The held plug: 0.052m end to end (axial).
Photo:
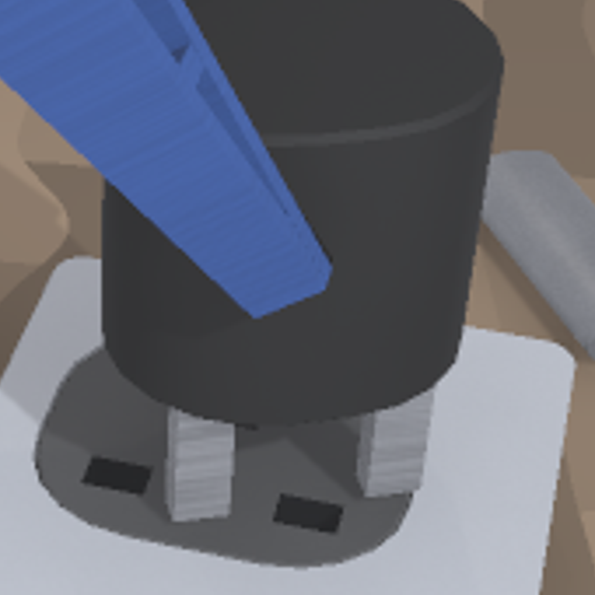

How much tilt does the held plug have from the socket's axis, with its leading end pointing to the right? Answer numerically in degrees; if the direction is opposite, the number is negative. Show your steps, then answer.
Leading end at [271, 443]
50 mm back along its center line: [302, 60]
If it were straight, that would be at [315, 60]
The difference has a component of 12.4 px to the left
At about 10.11 px/mm, that's 12.4 / 10.11 = 1.2 mm
Its back end leans asin(1.2 / 50) = 1° that way, so its leading end points to the right
Answer: 1
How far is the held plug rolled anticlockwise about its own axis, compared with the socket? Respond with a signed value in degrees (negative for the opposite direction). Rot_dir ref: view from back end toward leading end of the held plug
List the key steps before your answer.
Across its leading end, its midline runs from [150, 458] to [389, 428]
Matched to the socket, that would run from [151, 422] to [393, 465]
So it's rolled about 26° anticlockwise
Answer: 26
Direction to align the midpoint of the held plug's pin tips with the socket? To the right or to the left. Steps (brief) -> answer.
Leading end at [271, 443], socket at [230, 442]
Gap along the axis ≈ 1.0 mm
Pushed straight in, it lands at [270, 449]
Its miss has a component of 41.0 px to the right
Scale that way ≈ 8.69 px/mm
Offset = 41.0 / 8.69 = 4.7 mm
Answer: left
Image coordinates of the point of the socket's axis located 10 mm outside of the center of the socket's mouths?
[236, 374]
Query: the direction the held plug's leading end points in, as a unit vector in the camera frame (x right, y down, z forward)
[-0.01, 0.75, 0.66]
